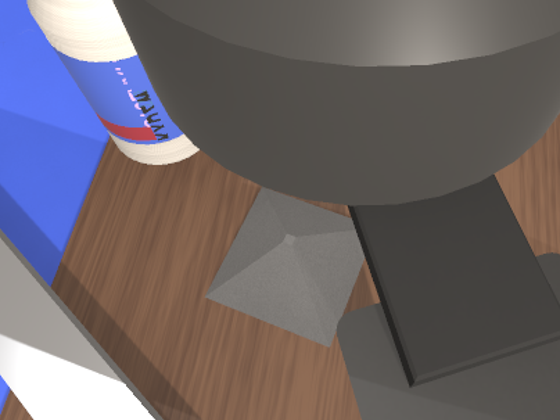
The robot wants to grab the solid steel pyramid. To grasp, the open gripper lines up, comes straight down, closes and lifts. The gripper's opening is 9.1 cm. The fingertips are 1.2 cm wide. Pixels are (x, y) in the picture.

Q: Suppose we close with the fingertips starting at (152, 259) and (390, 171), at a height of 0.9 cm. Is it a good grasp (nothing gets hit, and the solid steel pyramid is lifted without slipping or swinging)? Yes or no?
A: No
